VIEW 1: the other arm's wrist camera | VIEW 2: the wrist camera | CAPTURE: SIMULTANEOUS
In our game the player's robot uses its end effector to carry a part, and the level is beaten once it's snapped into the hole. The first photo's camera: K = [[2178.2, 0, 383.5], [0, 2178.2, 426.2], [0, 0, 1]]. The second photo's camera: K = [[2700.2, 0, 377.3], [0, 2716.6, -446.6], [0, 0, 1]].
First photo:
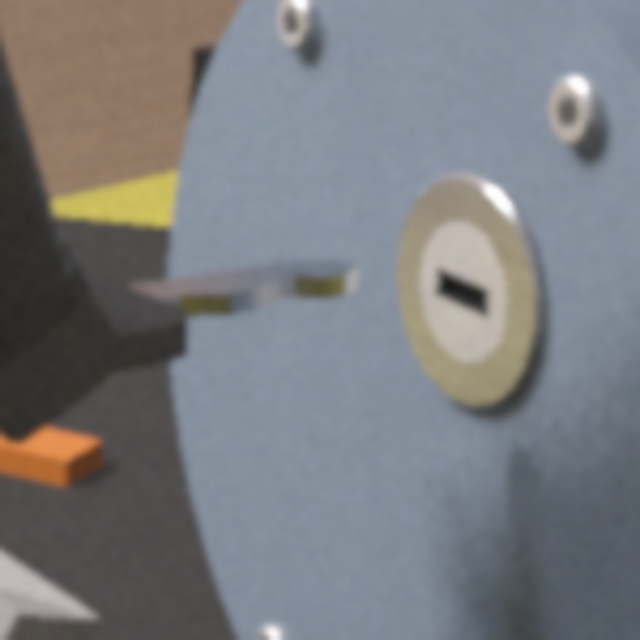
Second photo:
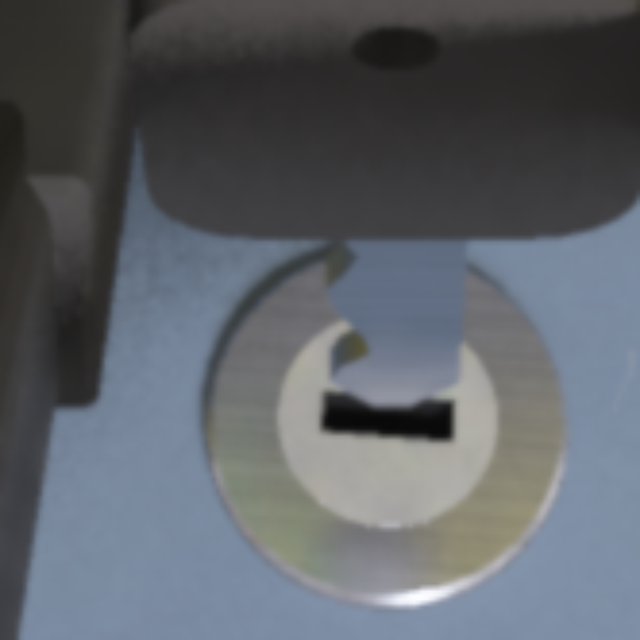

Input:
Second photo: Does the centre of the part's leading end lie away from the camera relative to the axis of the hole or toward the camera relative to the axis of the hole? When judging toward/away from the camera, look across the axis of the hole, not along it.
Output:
toward
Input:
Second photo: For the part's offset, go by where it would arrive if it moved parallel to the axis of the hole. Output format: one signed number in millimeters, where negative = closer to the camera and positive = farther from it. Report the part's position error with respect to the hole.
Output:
-3
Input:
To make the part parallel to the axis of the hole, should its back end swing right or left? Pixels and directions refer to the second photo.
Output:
right
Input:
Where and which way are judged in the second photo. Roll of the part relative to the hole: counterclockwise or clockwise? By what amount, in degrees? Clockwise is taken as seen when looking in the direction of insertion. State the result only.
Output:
counterclockwise, 4°
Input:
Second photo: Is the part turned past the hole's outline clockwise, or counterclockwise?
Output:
counterclockwise
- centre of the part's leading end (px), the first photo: (350, 273)
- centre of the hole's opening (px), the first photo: (462, 292)
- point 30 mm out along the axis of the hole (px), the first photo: (182, 336)
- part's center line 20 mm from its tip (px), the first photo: (158, 304)
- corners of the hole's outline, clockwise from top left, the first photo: (437, 267), (490, 290), (488, 318), (436, 294)
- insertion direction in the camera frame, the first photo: [0.82, -0.16, 0.55]
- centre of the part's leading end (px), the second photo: (392, 387)
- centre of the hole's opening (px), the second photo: (387, 416)
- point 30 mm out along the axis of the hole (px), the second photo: (405, 193)
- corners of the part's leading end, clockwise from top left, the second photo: (372, 371), (411, 371), (412, 404), (372, 404)
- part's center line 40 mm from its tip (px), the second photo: (396, 33)
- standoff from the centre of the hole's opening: 13 mm
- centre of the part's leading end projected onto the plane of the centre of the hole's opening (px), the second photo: (385, 471)
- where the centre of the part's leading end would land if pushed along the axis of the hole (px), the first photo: (464, 257)
